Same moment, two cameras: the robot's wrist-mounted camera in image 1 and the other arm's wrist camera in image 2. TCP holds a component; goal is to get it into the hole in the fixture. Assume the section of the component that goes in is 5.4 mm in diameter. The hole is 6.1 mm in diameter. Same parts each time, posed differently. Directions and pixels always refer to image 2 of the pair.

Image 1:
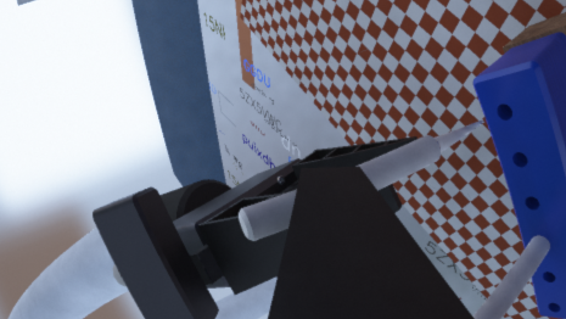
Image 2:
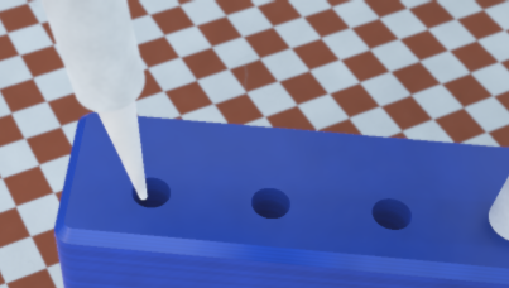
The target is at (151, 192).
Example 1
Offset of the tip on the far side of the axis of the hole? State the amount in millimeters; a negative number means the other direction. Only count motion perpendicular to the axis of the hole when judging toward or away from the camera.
-6

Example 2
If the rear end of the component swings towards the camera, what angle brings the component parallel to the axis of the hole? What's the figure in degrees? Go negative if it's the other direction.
-7

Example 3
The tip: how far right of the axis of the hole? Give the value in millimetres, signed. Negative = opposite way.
-1

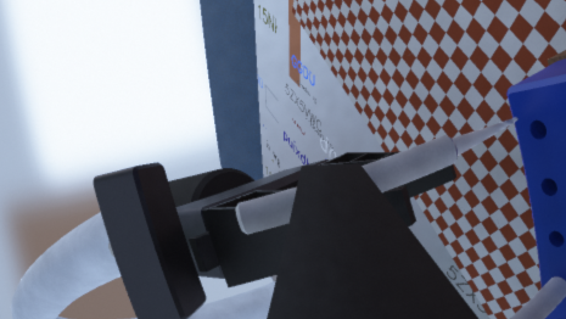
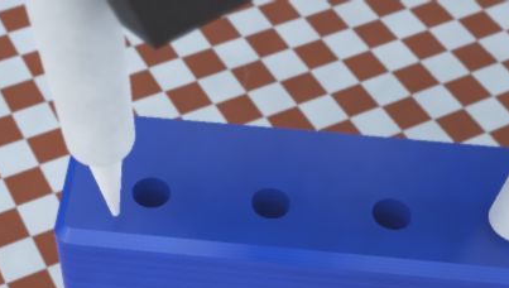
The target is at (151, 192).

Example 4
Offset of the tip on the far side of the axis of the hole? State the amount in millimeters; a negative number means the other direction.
-5

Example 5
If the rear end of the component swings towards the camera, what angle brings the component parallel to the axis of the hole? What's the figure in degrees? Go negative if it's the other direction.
-16

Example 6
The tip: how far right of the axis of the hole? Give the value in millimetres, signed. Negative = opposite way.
-6
